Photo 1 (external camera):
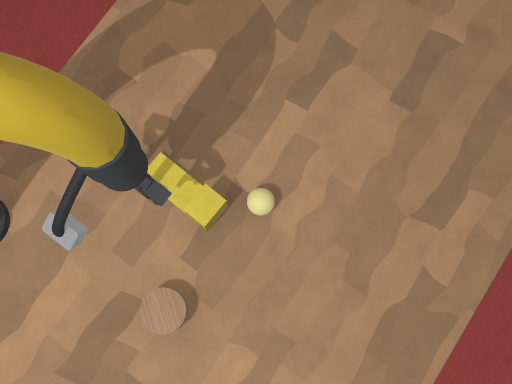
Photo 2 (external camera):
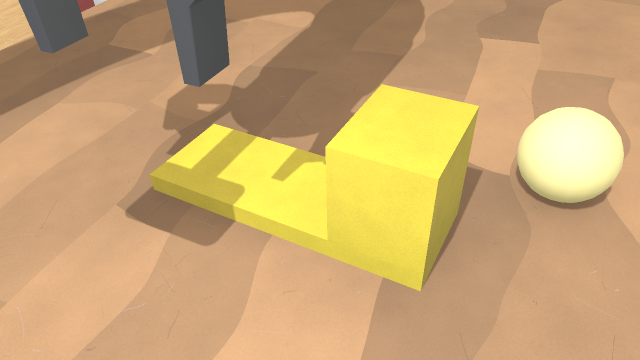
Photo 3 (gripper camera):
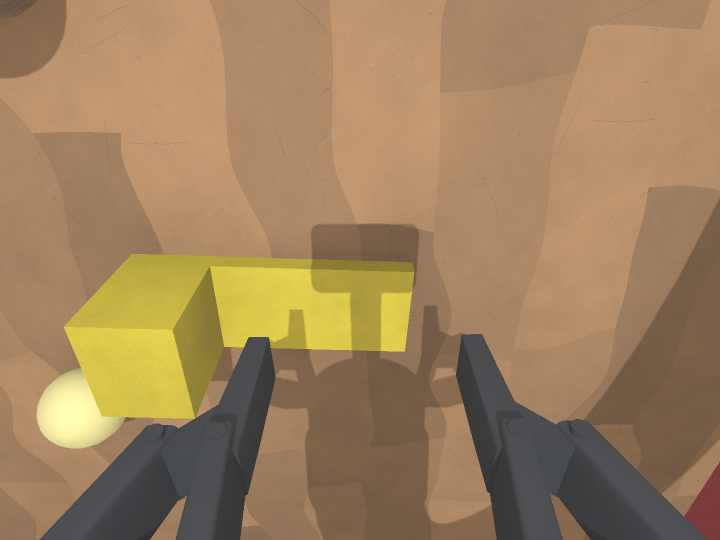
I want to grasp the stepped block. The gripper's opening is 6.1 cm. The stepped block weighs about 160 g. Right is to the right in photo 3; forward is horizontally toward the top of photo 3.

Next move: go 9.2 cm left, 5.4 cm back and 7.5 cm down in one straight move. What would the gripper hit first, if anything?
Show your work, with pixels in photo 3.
Path of the gripper's tip: (365, 357) to (194, 333)
Height above the table: 8.2 cm to 0.7 cm
After 5.4 cm, a finger hits the stepped block at (173, 340).
Answer: The stepped block
